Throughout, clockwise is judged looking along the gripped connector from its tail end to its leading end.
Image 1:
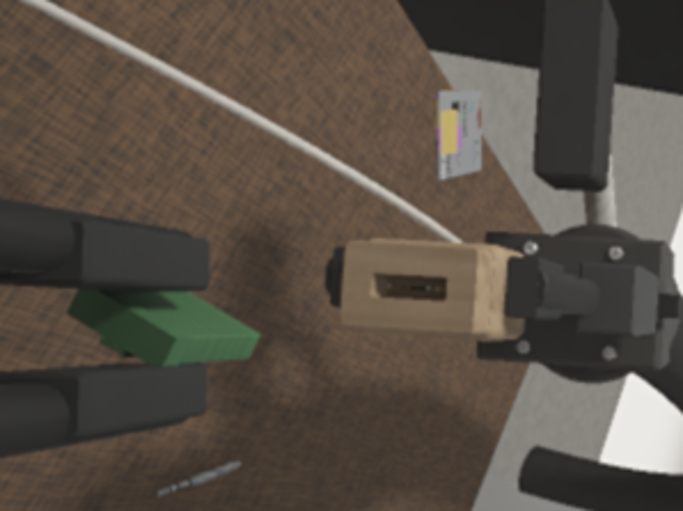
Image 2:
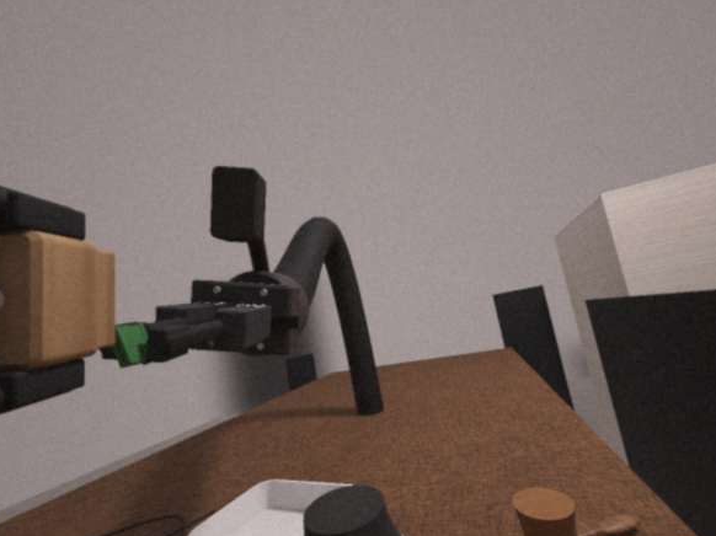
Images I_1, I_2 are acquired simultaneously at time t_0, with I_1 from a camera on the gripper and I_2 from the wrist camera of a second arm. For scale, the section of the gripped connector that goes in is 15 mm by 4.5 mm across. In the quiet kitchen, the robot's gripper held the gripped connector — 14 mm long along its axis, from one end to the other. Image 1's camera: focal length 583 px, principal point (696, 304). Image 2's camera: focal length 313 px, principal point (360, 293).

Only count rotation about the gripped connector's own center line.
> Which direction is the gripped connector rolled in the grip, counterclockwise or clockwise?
Clockwise

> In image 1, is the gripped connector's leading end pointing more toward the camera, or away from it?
Away
